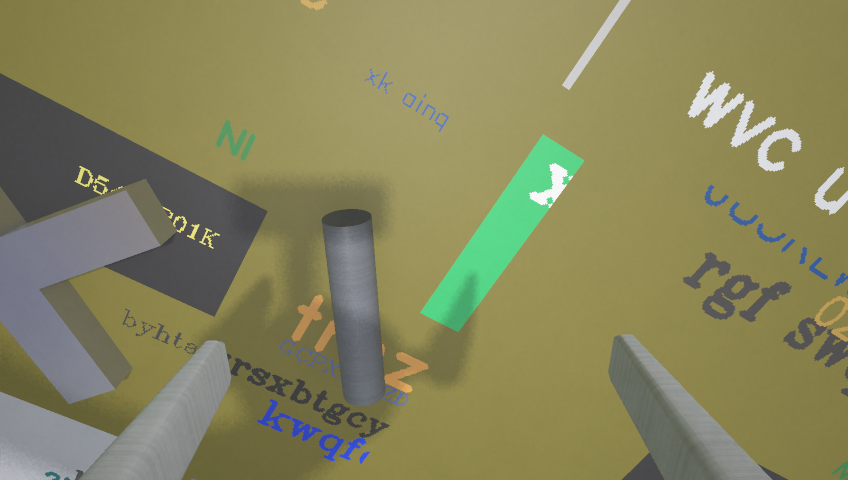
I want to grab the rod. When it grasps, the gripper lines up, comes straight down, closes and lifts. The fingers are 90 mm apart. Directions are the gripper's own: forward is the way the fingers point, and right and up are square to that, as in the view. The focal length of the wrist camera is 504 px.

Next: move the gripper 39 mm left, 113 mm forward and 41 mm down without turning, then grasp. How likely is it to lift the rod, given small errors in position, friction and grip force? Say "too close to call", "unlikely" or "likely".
likely

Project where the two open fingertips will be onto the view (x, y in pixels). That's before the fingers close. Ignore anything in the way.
(240, 284) and (431, 282)

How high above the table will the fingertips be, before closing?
7 mm

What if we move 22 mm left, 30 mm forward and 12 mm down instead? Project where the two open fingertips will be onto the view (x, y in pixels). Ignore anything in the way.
(193, 333) and (495, 328)

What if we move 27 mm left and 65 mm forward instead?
(212, 247) and (468, 244)

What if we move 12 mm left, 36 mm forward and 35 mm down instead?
(245, 381) and (520, 377)
